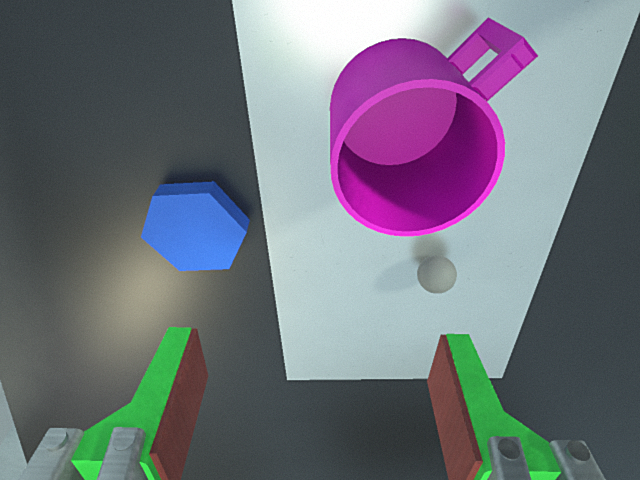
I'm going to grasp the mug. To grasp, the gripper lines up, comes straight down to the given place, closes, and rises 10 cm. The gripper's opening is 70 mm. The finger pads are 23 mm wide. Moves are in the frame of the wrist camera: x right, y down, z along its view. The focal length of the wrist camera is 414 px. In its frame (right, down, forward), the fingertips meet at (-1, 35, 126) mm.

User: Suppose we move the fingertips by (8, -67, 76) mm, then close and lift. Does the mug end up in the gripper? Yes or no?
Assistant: No
